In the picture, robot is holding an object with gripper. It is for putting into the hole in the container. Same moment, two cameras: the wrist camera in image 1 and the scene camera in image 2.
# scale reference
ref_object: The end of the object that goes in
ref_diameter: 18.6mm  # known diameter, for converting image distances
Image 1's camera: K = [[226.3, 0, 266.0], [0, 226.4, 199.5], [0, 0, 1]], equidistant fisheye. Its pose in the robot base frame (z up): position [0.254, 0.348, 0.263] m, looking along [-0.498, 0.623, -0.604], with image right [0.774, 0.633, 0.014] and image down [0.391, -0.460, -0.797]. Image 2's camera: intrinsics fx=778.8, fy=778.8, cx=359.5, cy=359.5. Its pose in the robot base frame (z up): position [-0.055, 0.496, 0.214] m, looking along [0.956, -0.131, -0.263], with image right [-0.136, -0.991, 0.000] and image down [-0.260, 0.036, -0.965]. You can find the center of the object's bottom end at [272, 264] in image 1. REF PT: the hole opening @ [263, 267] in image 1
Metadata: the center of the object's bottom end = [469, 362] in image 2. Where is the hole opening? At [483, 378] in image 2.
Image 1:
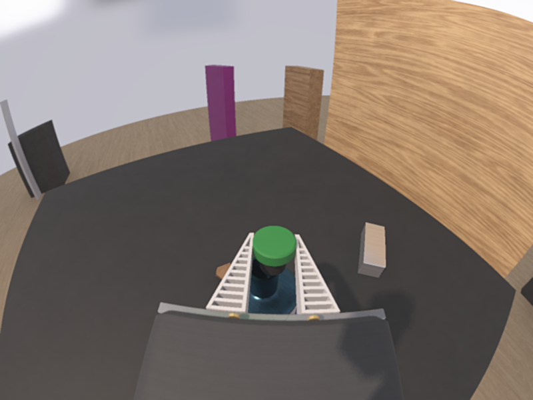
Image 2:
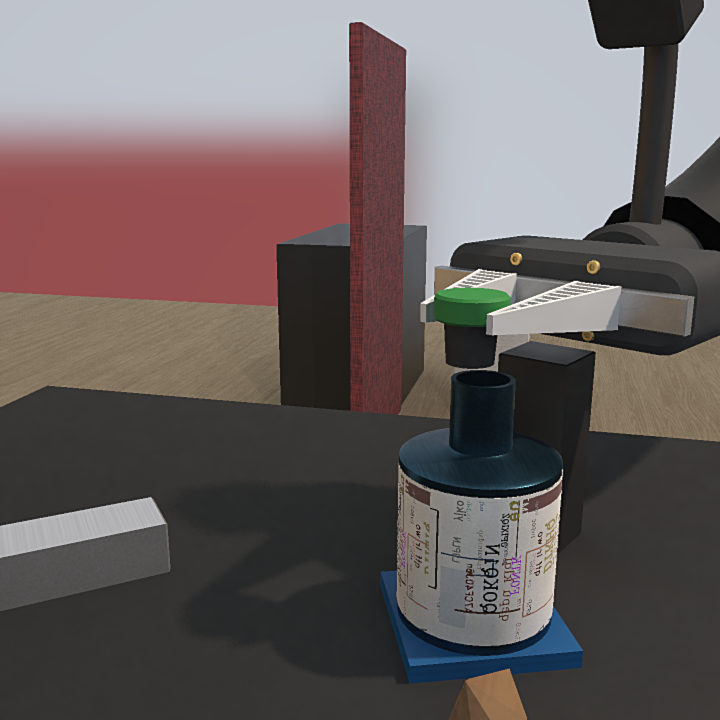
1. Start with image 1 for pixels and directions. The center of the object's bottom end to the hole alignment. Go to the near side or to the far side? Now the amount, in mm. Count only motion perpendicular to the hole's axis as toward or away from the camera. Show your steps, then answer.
Image 1: leading end at [272, 264], hole at [263, 267]
Image 2: leading end at [469, 362], hole at [483, 378]
Let g be the gap along the axis, d the offset away from image 1's camera, and s the offset to the right in image 1
s ≈ 6.5 mm
In image 1 it looks 1.8 mm out along the axis: 0.58 g + 0.81 d - 0.03 s = 1.8
In image 2 it looks 5.5 mm out along the axis: 0.96 g - 0.23 d + 0.16 s = 5.5
Solving: g = 4.5 mm, d = -0.7 mm
Answer: far side, 0.7 mm
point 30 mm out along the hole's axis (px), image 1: [263, 237]
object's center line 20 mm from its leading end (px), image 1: [274, 245]
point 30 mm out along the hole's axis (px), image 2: [486, 293]
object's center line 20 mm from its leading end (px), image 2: [471, 306]
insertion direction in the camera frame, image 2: [0.00, 0.96, 0.26]
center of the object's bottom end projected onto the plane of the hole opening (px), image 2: [469, 374]
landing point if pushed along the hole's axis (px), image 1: [272, 268]

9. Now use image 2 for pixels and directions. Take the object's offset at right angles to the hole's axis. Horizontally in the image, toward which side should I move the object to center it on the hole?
The right.

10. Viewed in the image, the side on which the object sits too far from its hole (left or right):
Left

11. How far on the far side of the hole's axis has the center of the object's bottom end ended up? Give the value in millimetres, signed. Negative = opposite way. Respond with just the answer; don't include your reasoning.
4.5

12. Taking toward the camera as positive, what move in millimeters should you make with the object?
4.5 mm
